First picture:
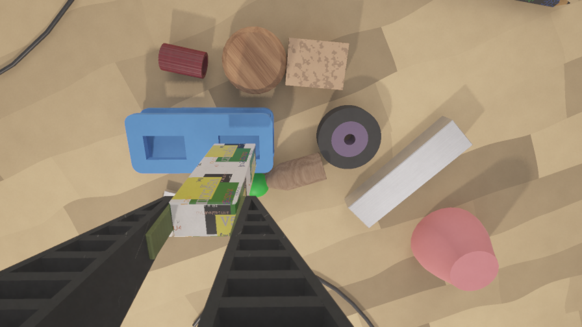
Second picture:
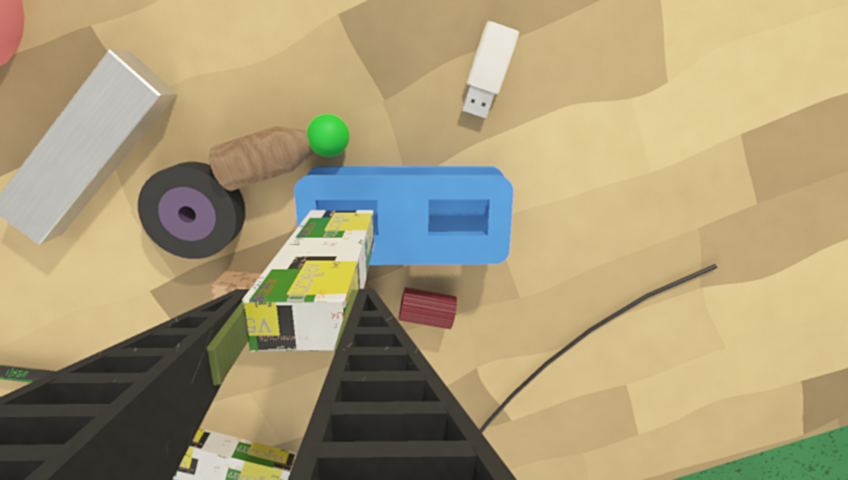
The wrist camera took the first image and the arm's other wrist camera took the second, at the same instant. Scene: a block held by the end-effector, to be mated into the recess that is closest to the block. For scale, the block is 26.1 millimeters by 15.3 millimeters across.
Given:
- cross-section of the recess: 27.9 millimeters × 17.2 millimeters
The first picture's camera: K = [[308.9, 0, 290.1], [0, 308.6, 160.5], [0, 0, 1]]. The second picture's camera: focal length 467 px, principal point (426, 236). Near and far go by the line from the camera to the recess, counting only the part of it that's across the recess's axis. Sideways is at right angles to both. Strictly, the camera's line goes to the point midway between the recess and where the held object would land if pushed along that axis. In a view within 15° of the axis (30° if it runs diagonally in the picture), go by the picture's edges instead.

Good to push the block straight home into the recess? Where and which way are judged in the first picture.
Yes. It's lined up and straight, so push it straight in.

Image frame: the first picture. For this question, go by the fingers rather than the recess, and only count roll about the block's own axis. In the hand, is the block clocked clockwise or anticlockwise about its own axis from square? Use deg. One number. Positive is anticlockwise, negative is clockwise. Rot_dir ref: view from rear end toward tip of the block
0
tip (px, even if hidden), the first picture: (235, 154)
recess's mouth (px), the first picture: (239, 147)
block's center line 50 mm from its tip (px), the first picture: (220, 186)
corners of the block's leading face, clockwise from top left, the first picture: (215, 144), (254, 144), (255, 164), (217, 165)
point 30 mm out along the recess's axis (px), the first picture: (232, 162)
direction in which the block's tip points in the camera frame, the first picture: [-0.02, -0.33, 0.94]
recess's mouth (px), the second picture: (347, 218)
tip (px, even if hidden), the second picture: (343, 227)
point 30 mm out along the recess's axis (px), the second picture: (336, 240)
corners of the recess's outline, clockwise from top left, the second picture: (315, 199), (377, 199), (378, 235), (318, 235)
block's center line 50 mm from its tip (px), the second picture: (320, 274)
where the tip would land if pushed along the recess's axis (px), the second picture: (348, 217)
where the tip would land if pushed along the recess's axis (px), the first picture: (238, 148)

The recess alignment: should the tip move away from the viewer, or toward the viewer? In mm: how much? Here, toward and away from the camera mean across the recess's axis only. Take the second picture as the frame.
away, 0.5 mm
